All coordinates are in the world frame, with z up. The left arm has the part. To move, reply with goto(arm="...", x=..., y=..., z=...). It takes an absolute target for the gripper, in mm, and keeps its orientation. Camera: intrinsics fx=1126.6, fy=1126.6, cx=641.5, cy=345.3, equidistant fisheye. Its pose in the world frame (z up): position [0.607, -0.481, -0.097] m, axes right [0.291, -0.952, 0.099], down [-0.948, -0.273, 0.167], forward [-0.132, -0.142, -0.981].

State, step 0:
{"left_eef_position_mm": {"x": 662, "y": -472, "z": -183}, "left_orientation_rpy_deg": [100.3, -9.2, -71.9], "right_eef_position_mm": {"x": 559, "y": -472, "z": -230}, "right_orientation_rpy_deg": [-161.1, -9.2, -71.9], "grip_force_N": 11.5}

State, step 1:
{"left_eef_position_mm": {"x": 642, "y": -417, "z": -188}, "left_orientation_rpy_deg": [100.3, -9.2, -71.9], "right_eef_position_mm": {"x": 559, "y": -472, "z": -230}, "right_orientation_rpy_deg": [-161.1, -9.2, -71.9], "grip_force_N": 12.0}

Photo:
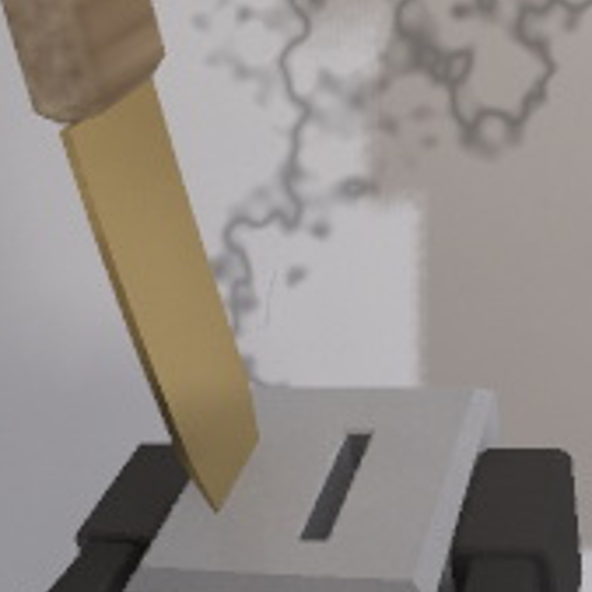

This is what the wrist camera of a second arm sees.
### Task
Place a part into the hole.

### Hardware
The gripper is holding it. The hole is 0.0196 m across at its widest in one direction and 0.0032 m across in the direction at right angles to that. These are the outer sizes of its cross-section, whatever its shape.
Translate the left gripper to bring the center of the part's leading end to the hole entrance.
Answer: goto(arm="left", x=645, y=-429, z=-186)
